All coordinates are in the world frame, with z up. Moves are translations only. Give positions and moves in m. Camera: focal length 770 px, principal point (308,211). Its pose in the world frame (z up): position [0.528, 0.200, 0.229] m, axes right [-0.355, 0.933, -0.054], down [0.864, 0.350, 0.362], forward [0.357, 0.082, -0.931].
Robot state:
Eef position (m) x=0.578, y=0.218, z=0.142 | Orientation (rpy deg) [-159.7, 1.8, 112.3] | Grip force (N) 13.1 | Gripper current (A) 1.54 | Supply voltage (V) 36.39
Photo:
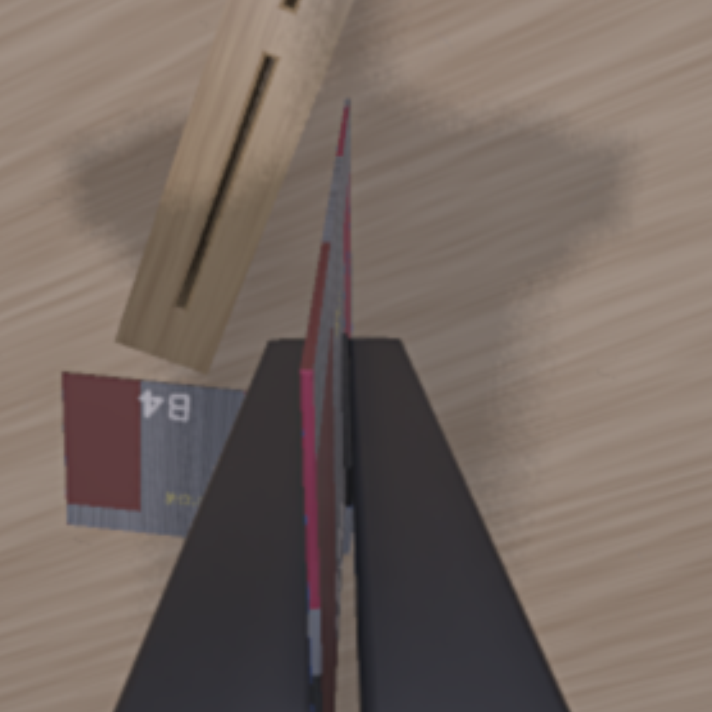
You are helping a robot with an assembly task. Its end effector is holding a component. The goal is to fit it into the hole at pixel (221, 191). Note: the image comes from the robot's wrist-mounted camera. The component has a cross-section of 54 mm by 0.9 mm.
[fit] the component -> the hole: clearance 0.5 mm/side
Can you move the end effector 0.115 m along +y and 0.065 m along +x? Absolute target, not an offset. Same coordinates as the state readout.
x=0.643, y=0.333, z=0.142

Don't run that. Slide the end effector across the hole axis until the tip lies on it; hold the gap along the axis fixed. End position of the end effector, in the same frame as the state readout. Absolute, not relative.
x=0.580, y=0.193, z=0.142

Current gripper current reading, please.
1.54 A
